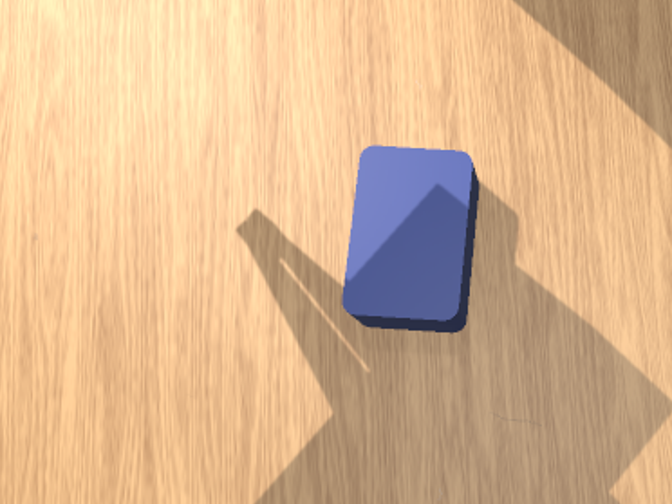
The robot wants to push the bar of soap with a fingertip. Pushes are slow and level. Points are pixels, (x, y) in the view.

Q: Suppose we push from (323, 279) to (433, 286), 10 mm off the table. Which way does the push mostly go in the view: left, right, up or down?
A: right

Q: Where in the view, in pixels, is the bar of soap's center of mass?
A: (414, 240)

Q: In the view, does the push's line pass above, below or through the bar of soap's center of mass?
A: Below it

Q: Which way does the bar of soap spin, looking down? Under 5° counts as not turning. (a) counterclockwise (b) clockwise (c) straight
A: a
